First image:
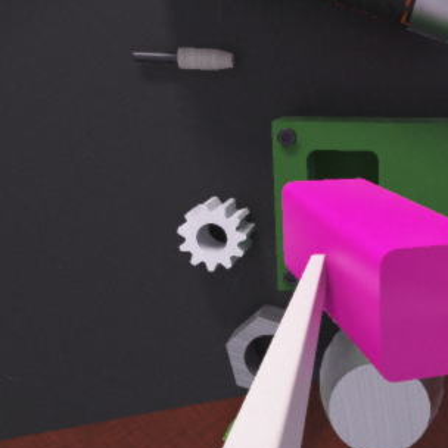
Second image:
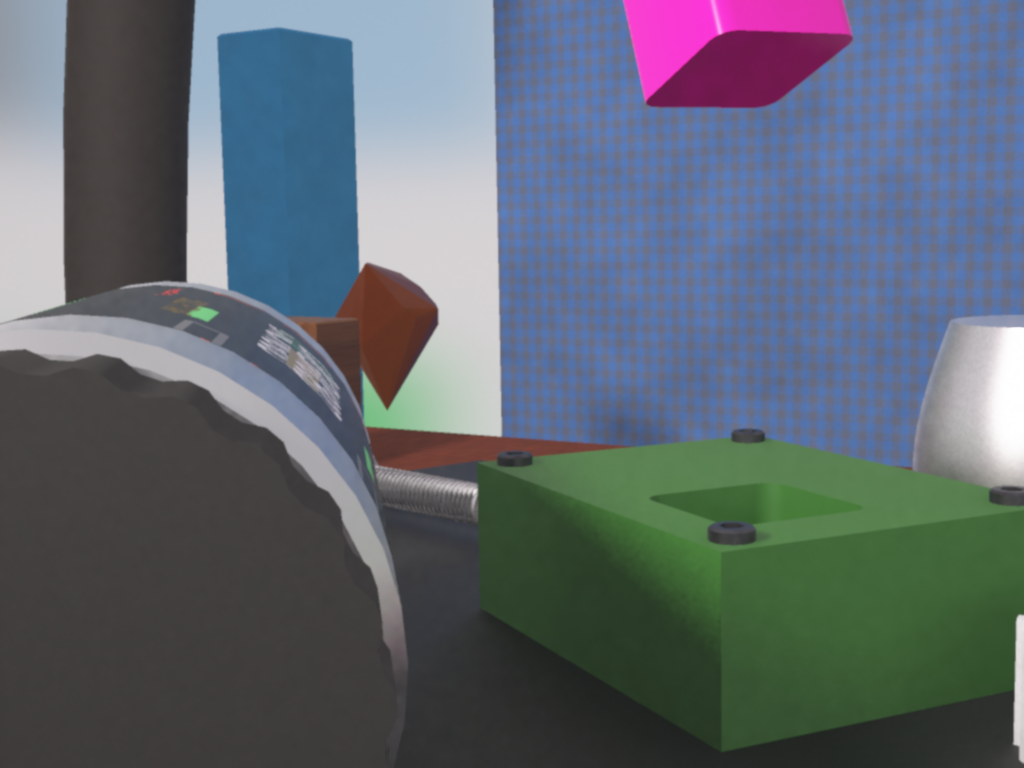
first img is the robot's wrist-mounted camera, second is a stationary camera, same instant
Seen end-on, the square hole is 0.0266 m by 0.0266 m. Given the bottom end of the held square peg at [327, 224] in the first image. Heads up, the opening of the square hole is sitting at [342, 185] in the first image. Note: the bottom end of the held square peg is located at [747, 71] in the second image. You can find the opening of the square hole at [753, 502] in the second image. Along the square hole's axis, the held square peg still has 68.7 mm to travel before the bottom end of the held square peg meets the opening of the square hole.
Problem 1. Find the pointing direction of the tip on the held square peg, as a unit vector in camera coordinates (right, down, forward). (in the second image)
[0.18, 0.96, -0.21]
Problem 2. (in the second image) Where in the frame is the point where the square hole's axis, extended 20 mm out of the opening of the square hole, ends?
[753, 380]
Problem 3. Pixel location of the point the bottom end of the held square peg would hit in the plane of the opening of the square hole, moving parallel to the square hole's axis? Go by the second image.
[746, 501]
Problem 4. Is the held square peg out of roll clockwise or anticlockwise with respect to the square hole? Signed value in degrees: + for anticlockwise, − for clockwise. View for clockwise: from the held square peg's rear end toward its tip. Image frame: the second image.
0
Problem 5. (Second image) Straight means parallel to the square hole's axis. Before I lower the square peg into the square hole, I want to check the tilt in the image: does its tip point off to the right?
Yes
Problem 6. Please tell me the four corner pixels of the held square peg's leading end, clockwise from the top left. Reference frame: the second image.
[638, 107], [721, 29], [861, 34], [769, 108]
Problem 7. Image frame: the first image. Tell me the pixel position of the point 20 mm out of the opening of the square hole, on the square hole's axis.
[338, 195]
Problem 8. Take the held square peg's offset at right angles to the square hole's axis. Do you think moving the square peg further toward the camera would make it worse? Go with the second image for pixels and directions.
No
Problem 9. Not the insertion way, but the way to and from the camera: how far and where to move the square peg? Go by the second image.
1.1 mm closer to the camera
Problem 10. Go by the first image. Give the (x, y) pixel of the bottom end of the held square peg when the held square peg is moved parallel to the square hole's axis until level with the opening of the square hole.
[347, 185]
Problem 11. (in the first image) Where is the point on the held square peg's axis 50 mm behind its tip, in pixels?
[386, 267]
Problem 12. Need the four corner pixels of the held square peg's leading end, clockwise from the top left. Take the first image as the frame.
[281, 182], [370, 178], [370, 264], [284, 271]
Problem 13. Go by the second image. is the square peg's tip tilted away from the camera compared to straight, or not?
no
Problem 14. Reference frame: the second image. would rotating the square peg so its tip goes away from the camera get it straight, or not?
yes
